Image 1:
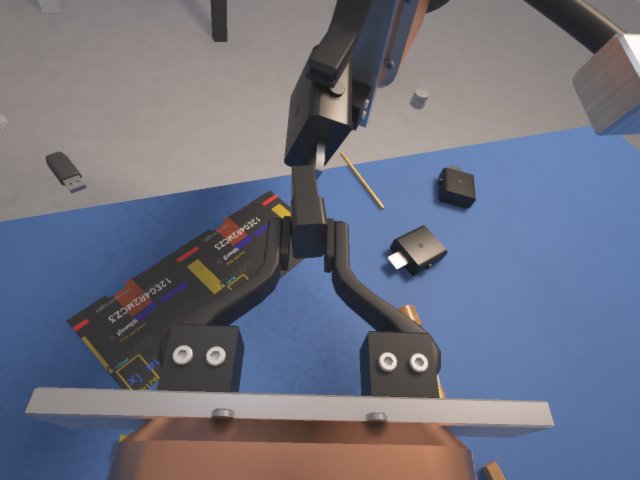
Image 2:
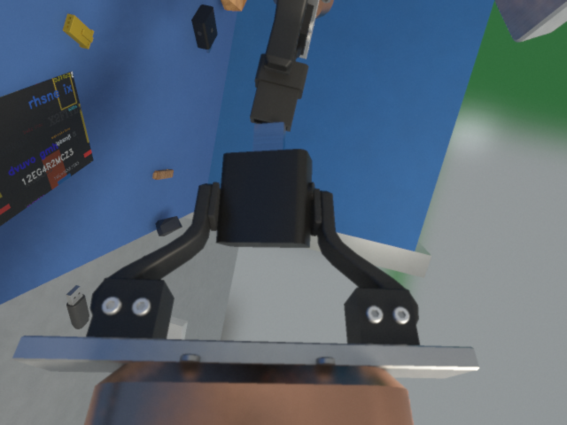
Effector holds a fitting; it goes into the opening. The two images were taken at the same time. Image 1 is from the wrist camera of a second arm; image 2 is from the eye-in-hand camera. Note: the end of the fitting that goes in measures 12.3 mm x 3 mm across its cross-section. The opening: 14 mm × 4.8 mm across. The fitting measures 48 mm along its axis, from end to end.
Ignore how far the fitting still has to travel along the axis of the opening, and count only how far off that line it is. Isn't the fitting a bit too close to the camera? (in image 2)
Yes
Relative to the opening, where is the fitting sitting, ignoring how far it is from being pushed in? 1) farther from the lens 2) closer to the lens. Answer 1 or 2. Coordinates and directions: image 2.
2
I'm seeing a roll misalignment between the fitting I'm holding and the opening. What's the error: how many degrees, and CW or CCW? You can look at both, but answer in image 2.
18° CCW
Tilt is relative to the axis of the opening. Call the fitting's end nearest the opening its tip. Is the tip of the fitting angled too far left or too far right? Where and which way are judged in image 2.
Too far left
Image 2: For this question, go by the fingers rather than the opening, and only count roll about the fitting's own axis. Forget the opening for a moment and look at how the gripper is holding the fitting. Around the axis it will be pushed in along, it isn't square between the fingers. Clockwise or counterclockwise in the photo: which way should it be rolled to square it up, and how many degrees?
clockwise, 19 degrees
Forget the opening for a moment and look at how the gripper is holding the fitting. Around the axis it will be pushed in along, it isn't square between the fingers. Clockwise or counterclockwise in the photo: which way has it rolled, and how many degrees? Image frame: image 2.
counterclockwise, 19 degrees
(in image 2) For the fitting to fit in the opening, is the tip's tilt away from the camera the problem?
Yes
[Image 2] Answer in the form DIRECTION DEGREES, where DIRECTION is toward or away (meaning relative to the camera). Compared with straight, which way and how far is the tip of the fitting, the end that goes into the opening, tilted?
away 9
